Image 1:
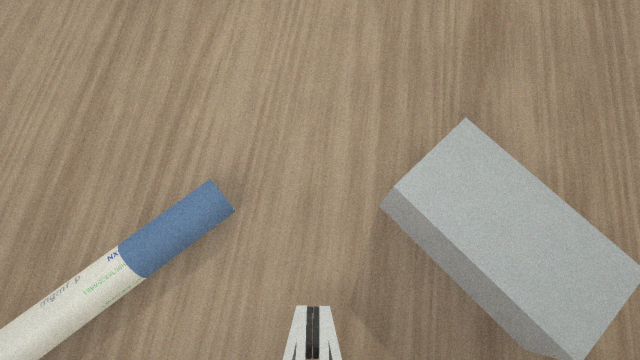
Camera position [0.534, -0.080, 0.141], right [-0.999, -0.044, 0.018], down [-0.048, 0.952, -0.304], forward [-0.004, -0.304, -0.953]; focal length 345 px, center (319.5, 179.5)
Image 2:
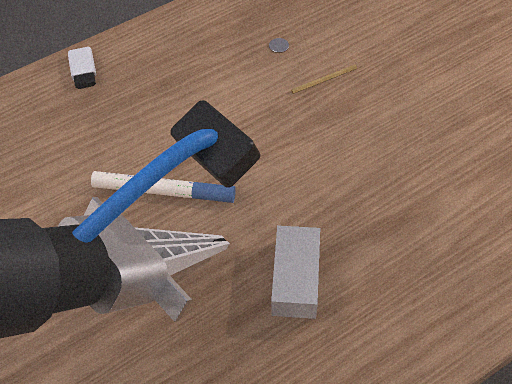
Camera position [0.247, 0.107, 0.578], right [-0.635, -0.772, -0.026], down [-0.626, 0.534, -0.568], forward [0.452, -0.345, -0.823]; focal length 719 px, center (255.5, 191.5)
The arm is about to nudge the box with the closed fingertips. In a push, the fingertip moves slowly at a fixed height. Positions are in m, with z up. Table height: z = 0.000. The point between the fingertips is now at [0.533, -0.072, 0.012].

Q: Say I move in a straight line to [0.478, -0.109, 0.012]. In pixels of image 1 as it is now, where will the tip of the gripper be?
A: [464, 217]

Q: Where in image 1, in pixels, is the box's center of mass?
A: [495, 234]

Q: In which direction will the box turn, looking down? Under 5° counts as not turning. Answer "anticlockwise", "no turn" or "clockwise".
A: clockwise

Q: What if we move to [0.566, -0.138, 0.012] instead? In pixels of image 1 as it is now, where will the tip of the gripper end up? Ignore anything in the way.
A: [242, 135]

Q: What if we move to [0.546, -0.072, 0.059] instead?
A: [253, 323]

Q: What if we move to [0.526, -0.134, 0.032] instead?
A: [343, 127]

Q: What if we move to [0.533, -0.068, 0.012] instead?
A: [312, 327]

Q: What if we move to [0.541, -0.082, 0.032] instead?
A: [290, 283]
